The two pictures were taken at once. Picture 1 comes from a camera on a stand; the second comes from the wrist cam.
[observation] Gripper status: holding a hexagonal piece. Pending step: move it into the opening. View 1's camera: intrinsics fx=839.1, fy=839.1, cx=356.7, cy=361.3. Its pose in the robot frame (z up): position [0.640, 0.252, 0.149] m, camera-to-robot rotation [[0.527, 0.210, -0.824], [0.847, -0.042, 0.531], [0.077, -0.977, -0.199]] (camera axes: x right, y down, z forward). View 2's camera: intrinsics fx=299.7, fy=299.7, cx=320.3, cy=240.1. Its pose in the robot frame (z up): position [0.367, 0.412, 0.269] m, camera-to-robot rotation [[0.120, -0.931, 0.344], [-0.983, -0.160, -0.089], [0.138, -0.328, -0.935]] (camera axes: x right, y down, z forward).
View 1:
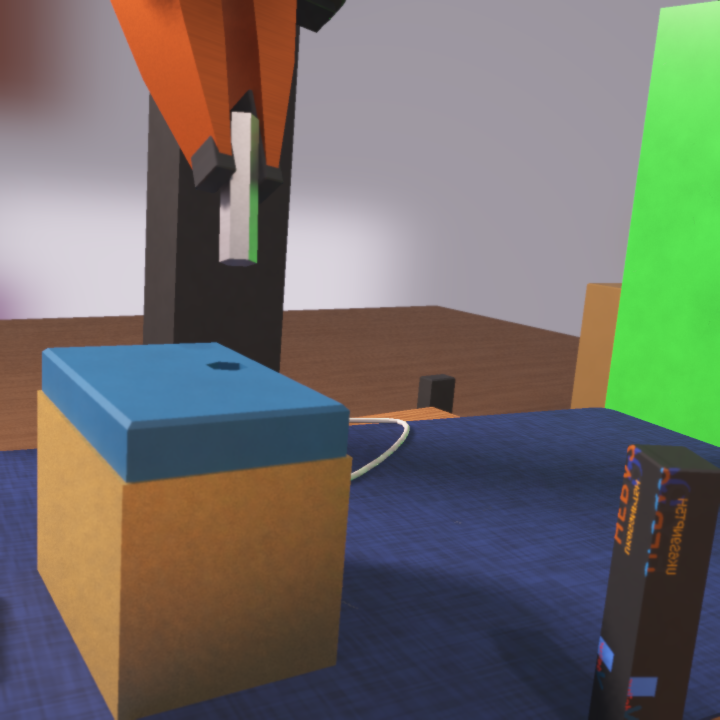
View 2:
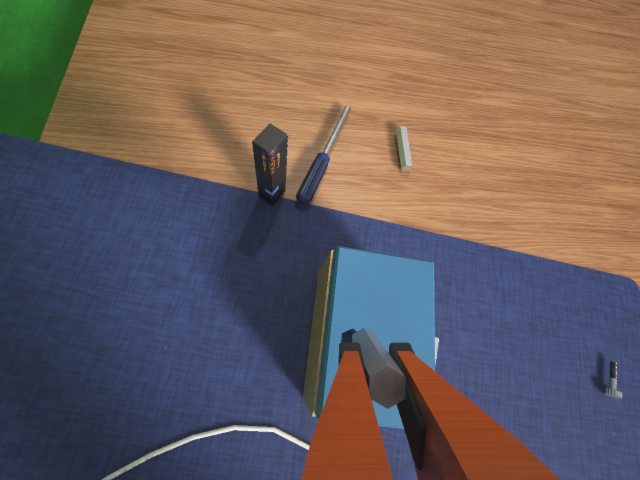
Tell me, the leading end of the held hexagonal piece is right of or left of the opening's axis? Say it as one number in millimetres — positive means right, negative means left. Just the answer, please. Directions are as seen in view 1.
2.2
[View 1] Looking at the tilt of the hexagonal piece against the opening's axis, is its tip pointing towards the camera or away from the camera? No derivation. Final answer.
towards
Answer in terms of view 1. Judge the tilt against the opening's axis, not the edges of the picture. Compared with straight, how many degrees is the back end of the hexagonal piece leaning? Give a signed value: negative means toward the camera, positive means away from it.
+18°
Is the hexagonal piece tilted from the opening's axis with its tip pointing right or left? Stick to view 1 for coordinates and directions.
right
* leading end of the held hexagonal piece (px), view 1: (238, 262)
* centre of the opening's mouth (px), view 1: (226, 366)
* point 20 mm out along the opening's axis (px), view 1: (229, 309)
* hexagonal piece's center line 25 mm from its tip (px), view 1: (239, 191)
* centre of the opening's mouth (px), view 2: (351, 341)
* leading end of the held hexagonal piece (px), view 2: (363, 341)
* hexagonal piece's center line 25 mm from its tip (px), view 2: (372, 359)
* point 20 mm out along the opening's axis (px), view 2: (360, 340)
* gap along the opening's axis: 36.0 mm
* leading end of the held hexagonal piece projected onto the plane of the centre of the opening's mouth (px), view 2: (347, 342)
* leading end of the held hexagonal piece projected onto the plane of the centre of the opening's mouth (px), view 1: (233, 365)
